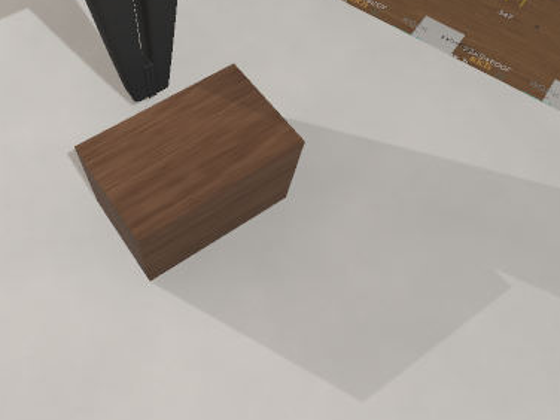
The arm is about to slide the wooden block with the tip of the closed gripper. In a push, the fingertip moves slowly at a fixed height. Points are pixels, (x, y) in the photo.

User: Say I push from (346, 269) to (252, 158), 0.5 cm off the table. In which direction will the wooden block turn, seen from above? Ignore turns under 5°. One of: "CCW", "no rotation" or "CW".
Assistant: CCW
